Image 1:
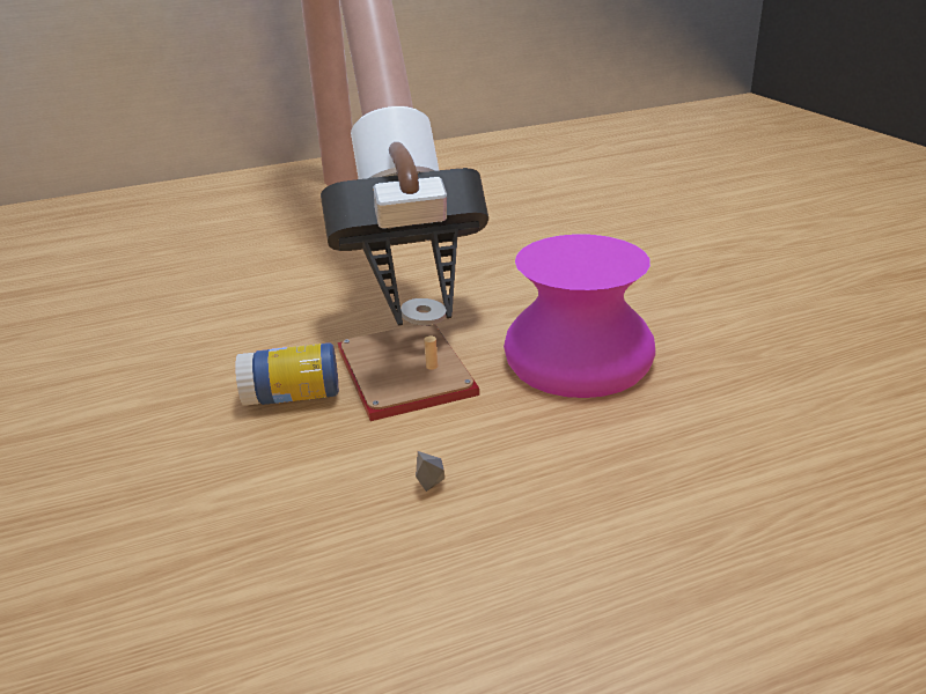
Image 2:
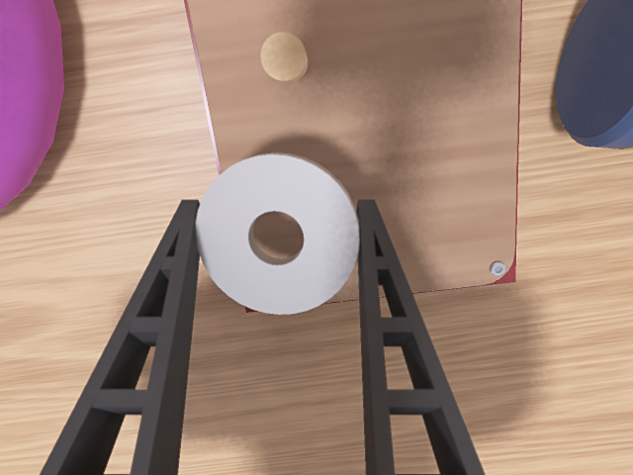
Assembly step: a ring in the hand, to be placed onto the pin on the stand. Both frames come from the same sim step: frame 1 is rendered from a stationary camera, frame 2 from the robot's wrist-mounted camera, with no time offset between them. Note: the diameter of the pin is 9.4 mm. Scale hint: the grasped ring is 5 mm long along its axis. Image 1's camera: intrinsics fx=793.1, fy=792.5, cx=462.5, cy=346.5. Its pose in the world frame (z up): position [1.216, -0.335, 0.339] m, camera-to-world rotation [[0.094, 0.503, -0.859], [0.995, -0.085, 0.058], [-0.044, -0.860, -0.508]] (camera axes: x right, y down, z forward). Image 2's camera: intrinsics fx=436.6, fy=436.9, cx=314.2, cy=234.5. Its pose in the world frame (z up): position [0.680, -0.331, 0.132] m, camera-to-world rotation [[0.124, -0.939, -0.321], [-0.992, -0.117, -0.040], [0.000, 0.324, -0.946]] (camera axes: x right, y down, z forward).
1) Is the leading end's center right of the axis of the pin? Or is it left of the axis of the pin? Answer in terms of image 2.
left
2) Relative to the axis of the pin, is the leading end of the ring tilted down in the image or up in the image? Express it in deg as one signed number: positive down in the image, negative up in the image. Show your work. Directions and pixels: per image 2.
Leading end at (279, 232)
10 mm back along its center line: (271, 245)
If it were straight, that would be at (276, 248)
The difference has a component of 2.4 px up in the image
At about 4.51 px/mm, that's 2.4 / 4.51 = 0.5 mm
Its rear end leans asin(0.5 / 10) = 3° that way, so its leading end points down in the image
Answer: 3
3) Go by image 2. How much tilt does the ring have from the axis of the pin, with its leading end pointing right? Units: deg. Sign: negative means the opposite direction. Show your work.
Leading end at (279, 232)
10 mm back along its center line: (271, 245)
If it were straight, that would be at (276, 248)
The difference has a component of 5.1 px left
At about 4.81 px/mm, that's 5.1 / 4.81 = 1.1 mm
Its rear end leans asin(1.1 / 10) = 6° that way, so its leading end points right
Answer: 6
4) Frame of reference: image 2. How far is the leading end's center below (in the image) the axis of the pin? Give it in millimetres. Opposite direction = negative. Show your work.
Leading end at (279, 232), pin at (283, 56)
Gap along the axis ≈ 2.3 mm
Pushed straight on, it lands at (280, 229)
Its miss has a component of 172.4 px down in the image
Scale that way ≈ 4.58 px/mm
Offset = 172.4 / 4.58 = 37.6 mm
Answer: 37.6
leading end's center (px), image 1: (423, 314)
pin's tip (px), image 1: (430, 339)
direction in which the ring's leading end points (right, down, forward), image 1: [-0.07, 0.84, 0.53]
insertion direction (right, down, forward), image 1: [0.04, 0.86, 0.51]
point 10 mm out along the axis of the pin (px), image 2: (279, 53)
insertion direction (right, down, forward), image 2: [0.00, -0.32, 0.95]
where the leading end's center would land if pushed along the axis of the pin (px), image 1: (423, 316)
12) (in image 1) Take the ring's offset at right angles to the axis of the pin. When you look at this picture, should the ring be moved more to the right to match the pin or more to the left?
right
